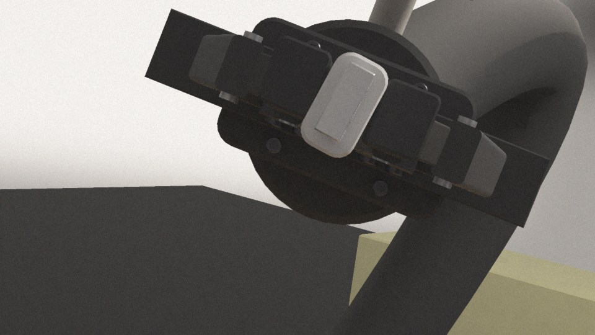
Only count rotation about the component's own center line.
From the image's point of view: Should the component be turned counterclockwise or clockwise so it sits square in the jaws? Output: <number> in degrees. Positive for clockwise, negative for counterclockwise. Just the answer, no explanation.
-7
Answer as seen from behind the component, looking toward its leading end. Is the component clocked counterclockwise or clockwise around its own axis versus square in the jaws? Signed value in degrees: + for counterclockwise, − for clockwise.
7
